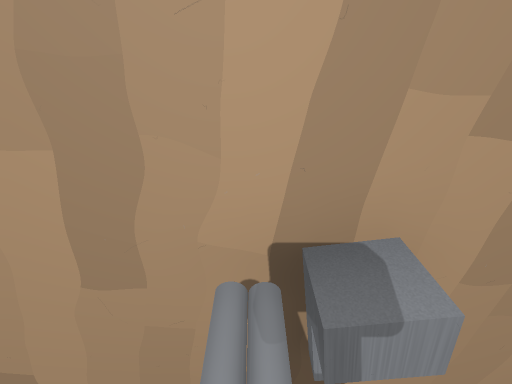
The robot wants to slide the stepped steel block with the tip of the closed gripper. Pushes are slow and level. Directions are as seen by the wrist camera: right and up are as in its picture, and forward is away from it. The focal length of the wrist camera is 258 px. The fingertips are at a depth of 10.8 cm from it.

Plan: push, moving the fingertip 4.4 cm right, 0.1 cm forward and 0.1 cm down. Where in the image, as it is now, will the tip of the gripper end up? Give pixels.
(351, 295)

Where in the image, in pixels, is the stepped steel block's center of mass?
(359, 317)

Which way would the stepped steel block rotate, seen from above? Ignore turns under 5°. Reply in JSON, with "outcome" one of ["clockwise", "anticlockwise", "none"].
{"outcome": "clockwise"}

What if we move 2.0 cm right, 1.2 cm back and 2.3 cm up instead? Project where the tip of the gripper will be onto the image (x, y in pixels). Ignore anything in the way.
(299, 246)
